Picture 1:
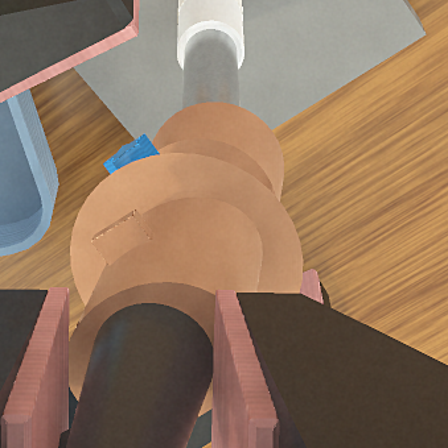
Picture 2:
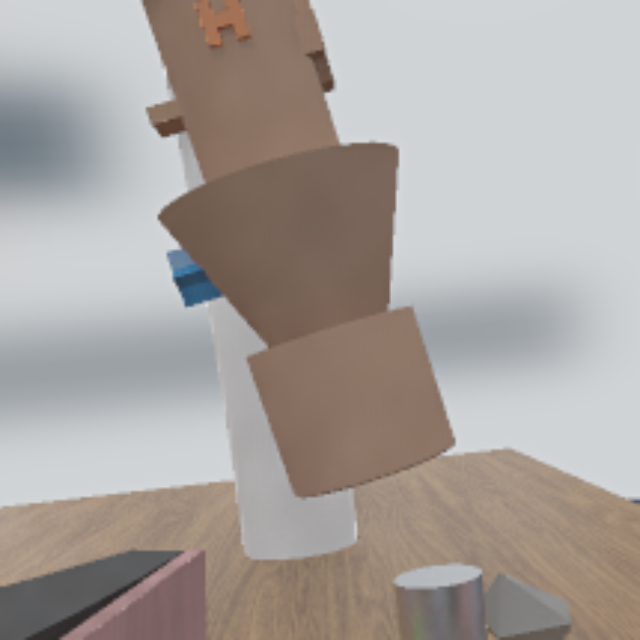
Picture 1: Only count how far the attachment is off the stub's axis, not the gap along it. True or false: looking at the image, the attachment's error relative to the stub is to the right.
True
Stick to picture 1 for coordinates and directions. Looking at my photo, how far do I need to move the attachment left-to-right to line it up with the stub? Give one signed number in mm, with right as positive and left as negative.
-0.7 mm
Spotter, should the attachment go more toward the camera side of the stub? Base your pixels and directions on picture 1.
No
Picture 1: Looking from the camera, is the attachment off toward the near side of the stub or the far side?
Near side
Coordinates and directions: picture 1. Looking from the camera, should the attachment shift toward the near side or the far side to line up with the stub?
Far side
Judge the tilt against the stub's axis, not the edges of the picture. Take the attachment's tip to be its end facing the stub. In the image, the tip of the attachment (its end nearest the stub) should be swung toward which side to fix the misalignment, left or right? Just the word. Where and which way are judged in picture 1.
left
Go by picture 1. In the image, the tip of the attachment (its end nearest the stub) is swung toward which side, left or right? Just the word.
right
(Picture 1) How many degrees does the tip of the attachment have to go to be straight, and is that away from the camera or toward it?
10°, toward the camera
